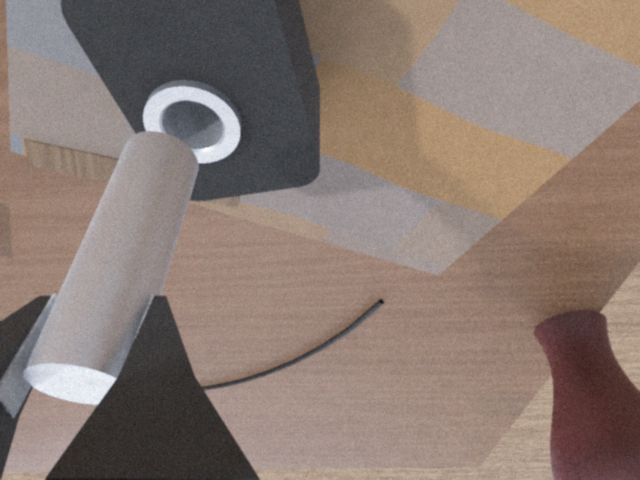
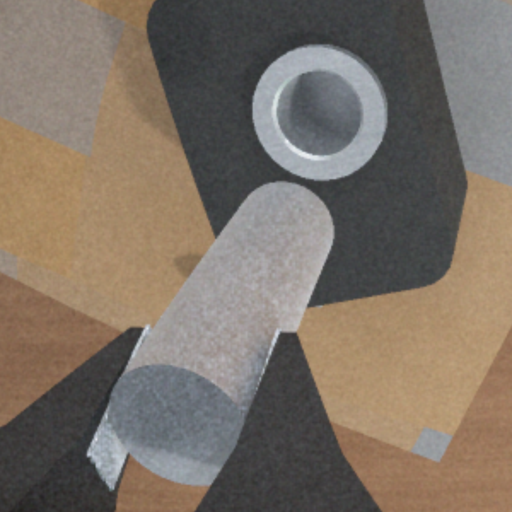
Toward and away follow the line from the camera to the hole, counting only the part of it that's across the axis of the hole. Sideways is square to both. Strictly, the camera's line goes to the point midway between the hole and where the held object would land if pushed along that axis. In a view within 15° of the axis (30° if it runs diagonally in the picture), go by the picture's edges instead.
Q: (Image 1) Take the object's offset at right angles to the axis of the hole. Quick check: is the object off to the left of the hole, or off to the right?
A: It's off to the left.
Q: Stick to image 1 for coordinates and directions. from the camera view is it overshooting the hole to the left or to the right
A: to the left
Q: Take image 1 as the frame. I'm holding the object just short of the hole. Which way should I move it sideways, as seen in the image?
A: Right.
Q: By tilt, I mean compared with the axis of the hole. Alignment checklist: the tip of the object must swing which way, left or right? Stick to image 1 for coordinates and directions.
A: left
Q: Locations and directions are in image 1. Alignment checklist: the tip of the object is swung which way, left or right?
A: right
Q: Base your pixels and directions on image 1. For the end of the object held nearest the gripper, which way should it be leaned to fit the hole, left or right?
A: right
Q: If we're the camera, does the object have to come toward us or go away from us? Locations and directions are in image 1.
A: away from us
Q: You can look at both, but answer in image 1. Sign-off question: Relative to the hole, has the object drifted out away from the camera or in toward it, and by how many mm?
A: In toward the camera, 14.3 mm
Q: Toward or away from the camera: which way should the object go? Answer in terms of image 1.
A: Away from the camera
